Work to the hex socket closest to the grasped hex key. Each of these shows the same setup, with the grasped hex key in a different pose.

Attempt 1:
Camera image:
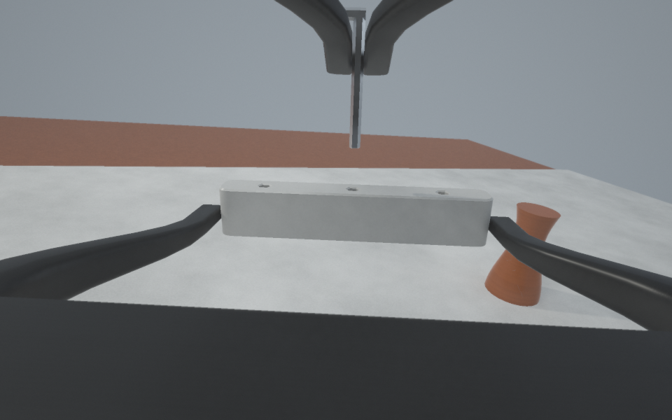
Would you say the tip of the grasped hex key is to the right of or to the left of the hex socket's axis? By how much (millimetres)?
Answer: 0 mm

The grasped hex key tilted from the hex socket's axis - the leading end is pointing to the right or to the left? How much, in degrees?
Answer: 0 degrees

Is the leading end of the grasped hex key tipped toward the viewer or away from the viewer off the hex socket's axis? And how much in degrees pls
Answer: 0 degrees

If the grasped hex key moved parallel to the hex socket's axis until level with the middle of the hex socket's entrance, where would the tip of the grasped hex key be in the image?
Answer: x=352, y=188

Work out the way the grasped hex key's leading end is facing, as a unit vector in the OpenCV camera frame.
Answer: [-0.02, 0.94, 0.35]

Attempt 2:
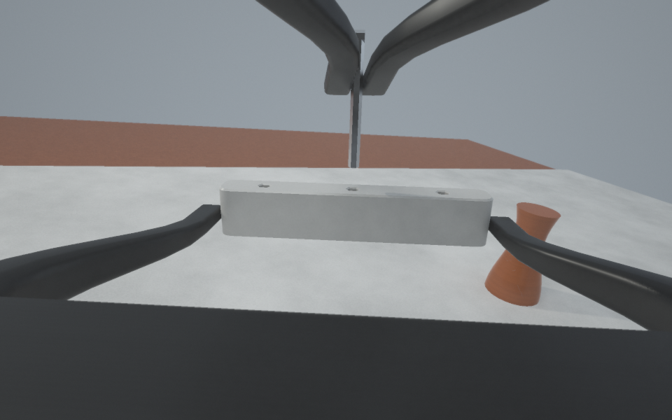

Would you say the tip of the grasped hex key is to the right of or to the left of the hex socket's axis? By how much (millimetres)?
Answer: 0 mm

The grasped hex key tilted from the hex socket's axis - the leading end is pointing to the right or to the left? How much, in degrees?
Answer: 0 degrees

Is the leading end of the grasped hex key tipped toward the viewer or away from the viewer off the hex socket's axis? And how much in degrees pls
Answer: 0 degrees

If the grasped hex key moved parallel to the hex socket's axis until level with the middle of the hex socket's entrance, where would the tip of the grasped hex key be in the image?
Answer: x=352, y=190

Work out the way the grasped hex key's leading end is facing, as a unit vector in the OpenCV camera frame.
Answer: [-0.02, 0.94, 0.34]

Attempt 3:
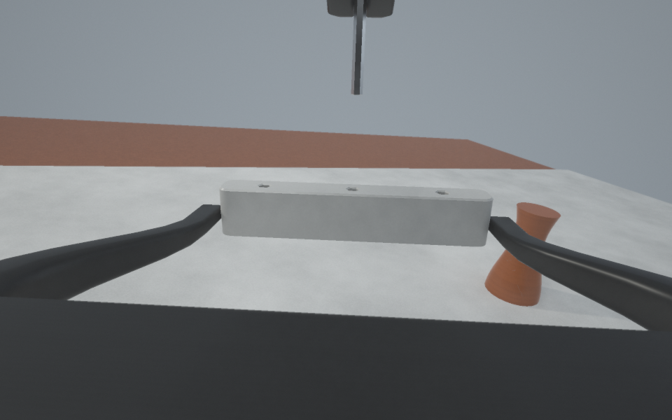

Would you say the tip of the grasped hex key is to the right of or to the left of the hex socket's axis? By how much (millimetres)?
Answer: 0 mm

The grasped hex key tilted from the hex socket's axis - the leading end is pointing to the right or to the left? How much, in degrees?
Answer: 0 degrees

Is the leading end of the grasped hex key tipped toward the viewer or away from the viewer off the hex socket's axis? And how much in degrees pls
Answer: 0 degrees

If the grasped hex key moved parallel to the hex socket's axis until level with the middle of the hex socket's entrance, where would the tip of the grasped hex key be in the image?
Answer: x=352, y=188

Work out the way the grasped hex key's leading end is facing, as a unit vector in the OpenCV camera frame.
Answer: [-0.02, 0.94, 0.34]

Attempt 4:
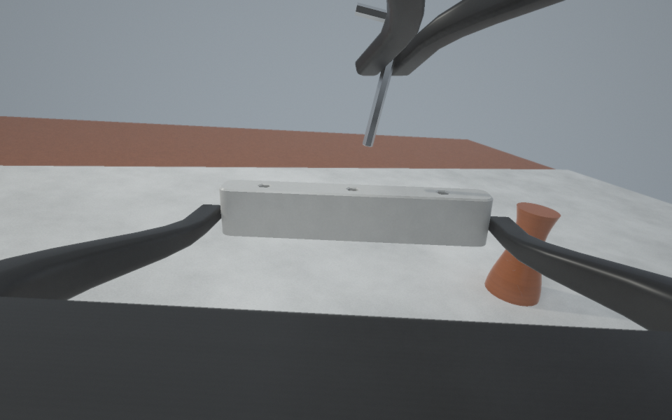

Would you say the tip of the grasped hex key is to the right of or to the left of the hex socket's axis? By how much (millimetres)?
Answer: Right, 4 mm

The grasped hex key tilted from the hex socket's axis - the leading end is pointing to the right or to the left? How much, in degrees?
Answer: Left, 12 degrees

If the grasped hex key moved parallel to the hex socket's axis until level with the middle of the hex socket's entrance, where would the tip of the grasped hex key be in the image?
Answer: x=365, y=185

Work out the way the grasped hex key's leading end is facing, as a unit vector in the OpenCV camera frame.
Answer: [-0.23, 0.91, 0.34]

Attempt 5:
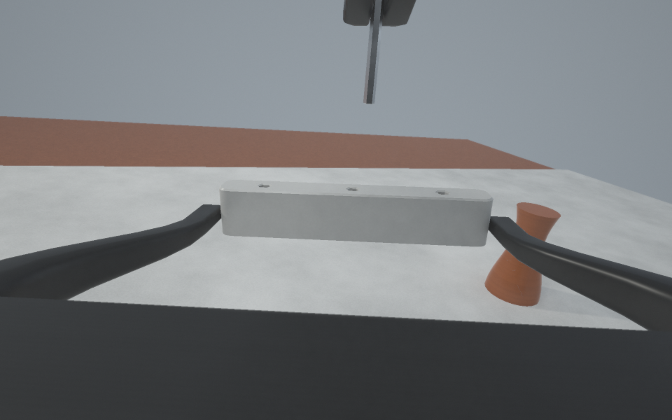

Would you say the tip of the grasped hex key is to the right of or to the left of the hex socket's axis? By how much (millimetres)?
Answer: Right, 4 mm

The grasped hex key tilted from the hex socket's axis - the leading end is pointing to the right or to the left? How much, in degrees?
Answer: Left, 2 degrees

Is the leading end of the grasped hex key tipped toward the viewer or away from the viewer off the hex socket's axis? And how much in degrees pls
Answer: Away, 2 degrees

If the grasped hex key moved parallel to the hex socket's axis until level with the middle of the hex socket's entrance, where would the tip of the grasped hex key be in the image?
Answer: x=364, y=189

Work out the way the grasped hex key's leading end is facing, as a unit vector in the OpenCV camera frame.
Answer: [-0.06, 0.92, 0.38]

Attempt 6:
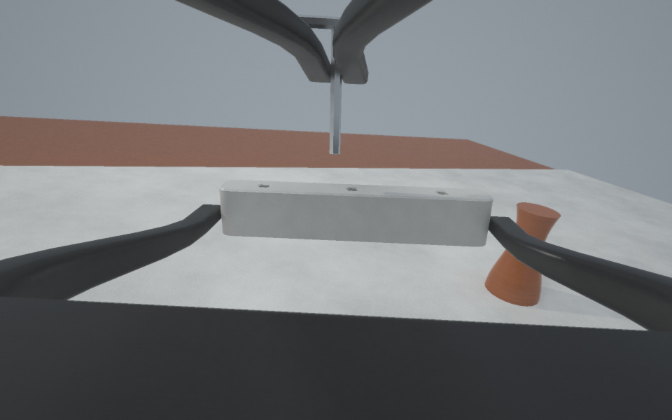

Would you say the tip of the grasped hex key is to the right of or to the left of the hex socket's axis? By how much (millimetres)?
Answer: Left, 6 mm

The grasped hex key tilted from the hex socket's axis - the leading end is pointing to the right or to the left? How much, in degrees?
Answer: 0 degrees

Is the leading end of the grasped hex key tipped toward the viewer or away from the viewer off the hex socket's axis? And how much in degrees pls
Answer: Toward, 6 degrees

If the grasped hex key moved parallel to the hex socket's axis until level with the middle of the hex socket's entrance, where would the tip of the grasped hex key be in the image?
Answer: x=334, y=188

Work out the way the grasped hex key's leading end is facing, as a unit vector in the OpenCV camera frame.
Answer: [-0.02, 0.97, 0.25]

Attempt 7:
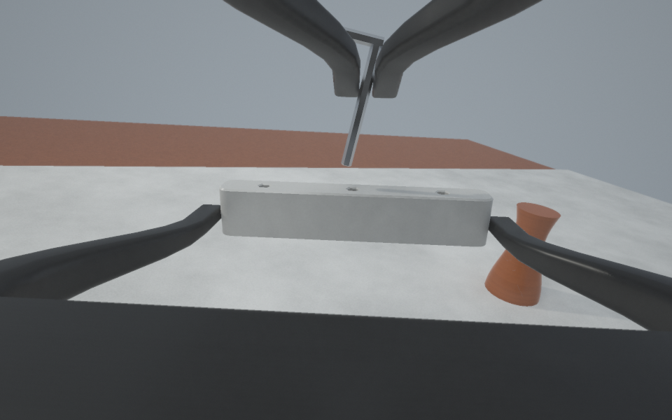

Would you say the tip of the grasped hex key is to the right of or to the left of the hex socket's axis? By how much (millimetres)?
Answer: Left, 3 mm

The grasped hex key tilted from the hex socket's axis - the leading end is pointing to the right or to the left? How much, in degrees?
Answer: Left, 12 degrees

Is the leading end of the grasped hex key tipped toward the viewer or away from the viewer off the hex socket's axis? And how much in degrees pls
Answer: Toward, 1 degree

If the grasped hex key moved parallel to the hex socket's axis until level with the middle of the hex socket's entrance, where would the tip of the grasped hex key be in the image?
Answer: x=345, y=186

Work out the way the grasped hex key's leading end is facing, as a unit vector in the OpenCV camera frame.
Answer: [-0.23, 0.91, 0.33]

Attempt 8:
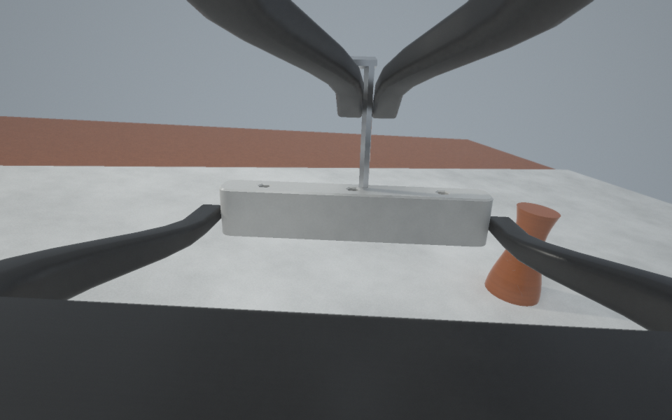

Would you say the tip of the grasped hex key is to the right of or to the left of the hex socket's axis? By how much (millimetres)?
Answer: Right, 3 mm

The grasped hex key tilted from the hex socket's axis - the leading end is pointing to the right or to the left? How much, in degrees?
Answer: 0 degrees

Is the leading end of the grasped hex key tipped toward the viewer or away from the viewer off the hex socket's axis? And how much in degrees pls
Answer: 0 degrees

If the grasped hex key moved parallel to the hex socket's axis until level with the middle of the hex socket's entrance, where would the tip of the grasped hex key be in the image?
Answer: x=363, y=189

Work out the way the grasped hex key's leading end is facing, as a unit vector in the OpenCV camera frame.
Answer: [-0.02, 0.94, 0.34]
